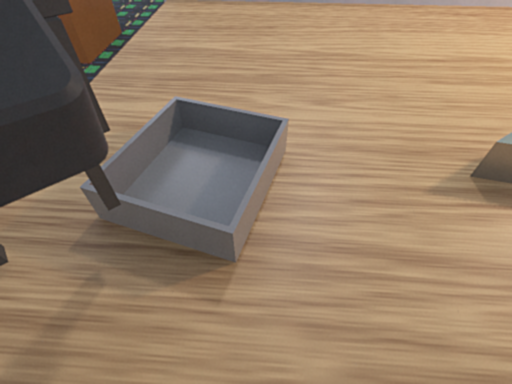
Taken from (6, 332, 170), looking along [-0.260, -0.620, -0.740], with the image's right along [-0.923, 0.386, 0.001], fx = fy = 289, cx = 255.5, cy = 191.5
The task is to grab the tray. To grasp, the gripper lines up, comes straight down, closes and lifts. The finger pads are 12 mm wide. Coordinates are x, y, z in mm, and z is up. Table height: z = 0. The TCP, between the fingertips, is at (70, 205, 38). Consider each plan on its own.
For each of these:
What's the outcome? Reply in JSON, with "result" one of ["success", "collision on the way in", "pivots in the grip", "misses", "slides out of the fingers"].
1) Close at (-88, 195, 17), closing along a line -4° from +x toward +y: {"result": "collision on the way in"}
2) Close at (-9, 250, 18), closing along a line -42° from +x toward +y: {"result": "misses"}
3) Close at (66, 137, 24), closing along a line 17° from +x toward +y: {"result": "misses"}
